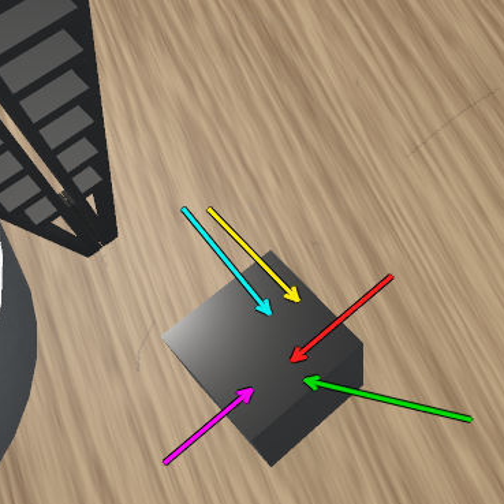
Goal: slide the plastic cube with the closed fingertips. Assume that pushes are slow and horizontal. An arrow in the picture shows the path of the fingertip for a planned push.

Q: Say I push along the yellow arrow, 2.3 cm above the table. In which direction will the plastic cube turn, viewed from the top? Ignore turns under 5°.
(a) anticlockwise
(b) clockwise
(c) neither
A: b
